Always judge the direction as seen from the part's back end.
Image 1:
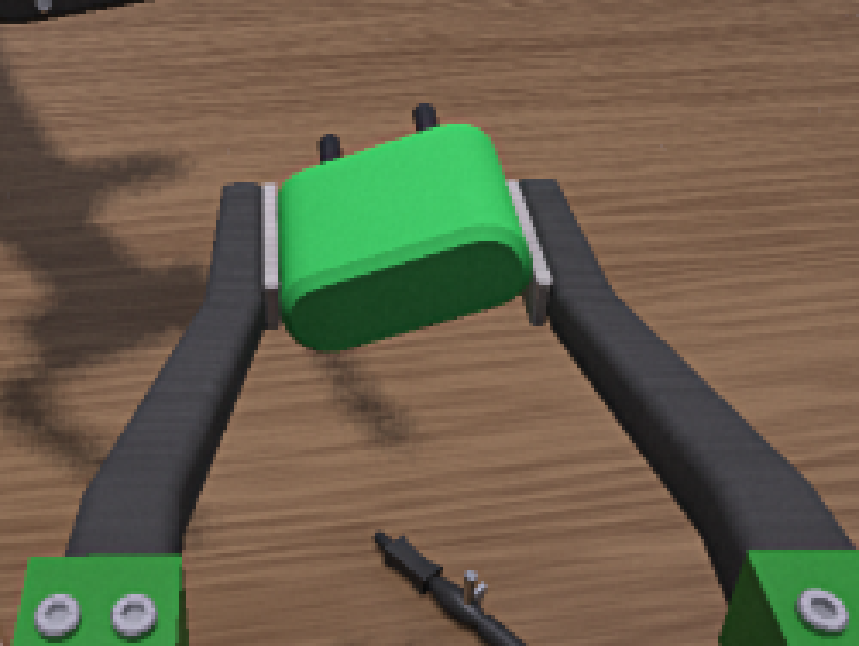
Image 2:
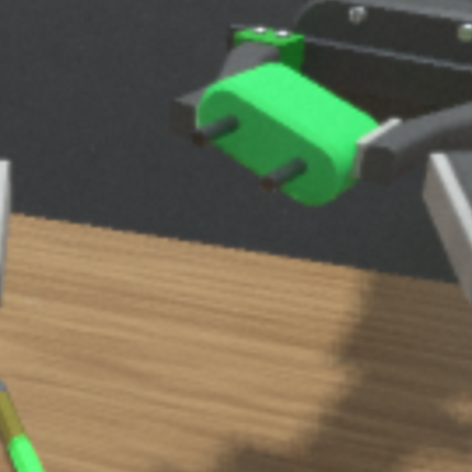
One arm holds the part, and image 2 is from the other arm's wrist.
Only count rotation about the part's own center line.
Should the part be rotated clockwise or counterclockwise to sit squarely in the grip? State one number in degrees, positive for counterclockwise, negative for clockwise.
-20
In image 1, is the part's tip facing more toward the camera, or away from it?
Away
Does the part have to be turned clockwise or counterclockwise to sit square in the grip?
Clockwise
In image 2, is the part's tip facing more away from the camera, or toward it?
Toward
